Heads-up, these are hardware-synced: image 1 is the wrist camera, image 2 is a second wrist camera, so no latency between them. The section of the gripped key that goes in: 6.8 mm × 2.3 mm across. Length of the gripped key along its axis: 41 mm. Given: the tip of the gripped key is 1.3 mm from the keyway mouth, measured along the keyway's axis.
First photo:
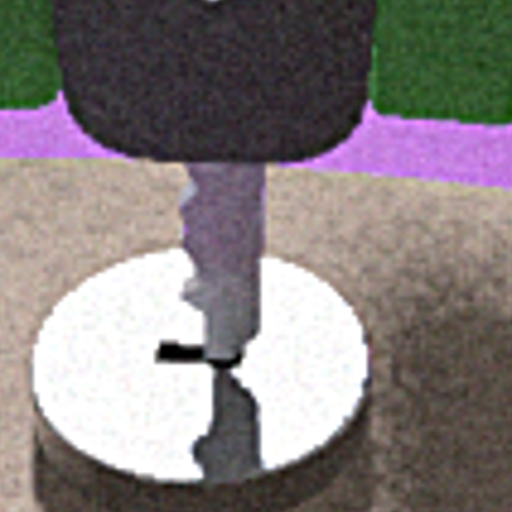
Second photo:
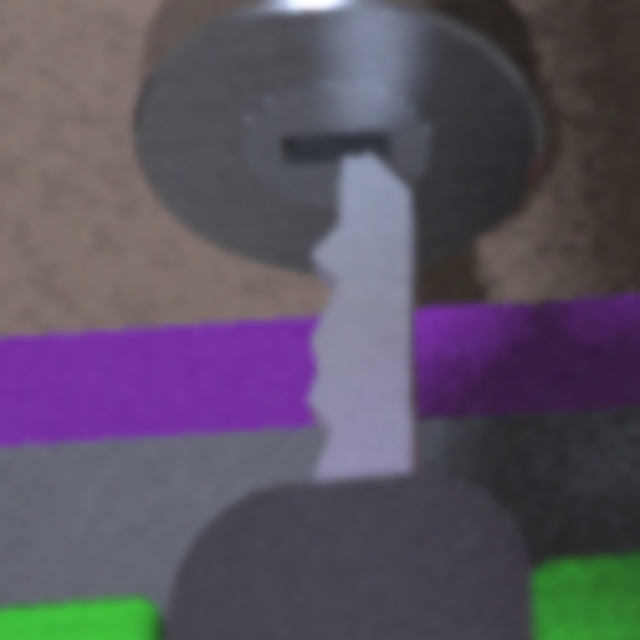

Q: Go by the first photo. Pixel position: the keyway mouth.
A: (200, 354)
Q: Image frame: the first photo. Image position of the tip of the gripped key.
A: (219, 350)
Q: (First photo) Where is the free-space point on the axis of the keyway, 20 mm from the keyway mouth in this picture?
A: (194, 168)
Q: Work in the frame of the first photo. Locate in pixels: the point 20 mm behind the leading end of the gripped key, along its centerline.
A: (216, 161)
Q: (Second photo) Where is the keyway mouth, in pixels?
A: (336, 146)
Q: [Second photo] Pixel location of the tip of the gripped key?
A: (361, 167)
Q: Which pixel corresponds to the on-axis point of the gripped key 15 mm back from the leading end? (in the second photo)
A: (357, 389)
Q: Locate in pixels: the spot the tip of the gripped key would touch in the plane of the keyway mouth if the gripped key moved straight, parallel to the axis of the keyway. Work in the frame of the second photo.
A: (361, 150)
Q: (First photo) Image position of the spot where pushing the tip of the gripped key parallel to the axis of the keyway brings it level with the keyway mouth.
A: (219, 360)
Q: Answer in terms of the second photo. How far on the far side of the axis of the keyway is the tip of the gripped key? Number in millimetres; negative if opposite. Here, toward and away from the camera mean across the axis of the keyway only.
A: 0.4
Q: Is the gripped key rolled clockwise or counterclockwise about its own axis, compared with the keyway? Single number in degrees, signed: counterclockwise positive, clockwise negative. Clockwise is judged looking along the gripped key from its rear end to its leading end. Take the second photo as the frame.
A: 2
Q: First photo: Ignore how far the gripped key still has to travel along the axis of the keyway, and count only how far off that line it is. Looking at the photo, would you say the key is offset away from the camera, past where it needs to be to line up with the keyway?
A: No
